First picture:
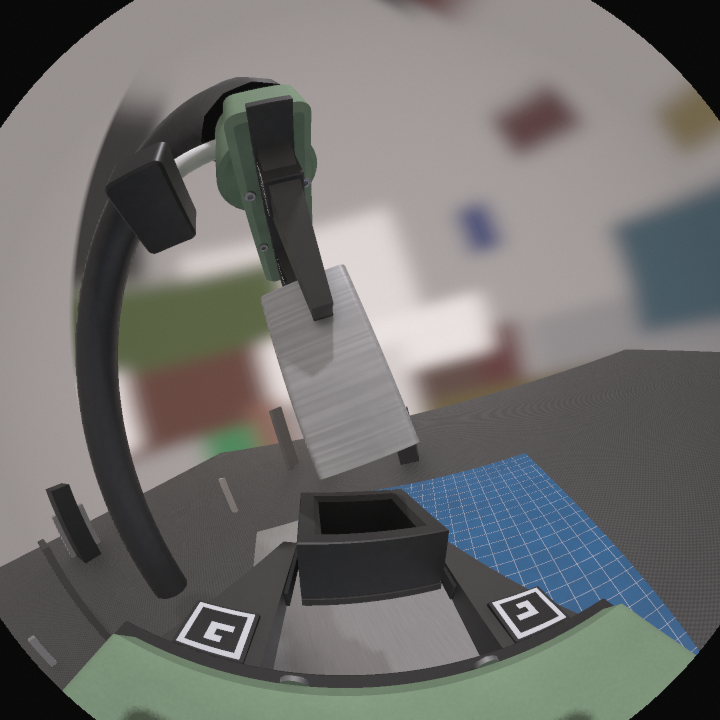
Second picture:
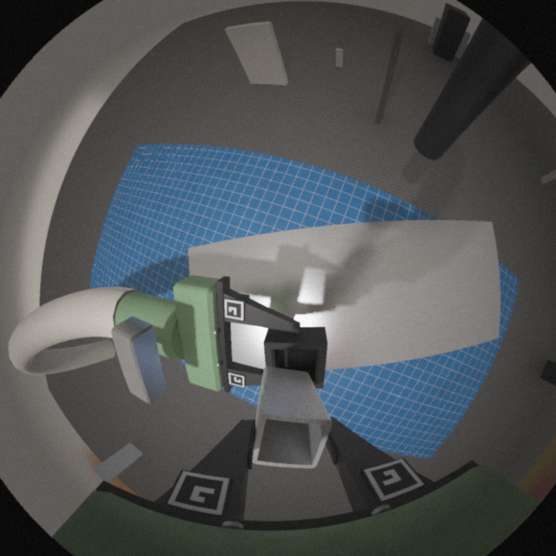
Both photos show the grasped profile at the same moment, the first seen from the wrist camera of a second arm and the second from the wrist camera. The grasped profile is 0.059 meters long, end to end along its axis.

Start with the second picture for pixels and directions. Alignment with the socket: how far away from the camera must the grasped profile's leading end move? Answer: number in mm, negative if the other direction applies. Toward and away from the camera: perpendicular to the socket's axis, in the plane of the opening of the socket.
-1.4
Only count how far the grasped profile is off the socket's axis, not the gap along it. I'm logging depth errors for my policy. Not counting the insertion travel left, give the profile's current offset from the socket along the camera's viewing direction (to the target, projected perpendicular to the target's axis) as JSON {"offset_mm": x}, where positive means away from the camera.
{"offset_mm": 1.4}
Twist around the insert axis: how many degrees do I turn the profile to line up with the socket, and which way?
12°, counterclockwise
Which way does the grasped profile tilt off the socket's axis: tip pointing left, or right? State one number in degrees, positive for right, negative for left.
-7
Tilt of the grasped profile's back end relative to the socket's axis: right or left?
Right
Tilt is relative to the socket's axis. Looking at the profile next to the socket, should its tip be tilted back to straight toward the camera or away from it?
Its tip should be tilted back toward the camera.
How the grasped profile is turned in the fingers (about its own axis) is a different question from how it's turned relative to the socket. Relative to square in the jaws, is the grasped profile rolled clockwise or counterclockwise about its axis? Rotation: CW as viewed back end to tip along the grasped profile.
Clockwise
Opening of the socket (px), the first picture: (362, 510)
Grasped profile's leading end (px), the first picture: (370, 456)
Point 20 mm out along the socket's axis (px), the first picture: (363, 458)
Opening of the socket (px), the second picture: (295, 368)
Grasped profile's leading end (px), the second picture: (282, 389)
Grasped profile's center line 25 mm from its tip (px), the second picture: (285, 407)
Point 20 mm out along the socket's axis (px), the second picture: (293, 386)
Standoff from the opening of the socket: 22.2 mm
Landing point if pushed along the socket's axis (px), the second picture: (285, 368)
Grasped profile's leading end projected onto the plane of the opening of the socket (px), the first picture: (368, 518)
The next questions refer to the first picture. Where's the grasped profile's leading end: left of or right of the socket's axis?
Right
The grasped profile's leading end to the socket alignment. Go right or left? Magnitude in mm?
Left, 2.2 mm
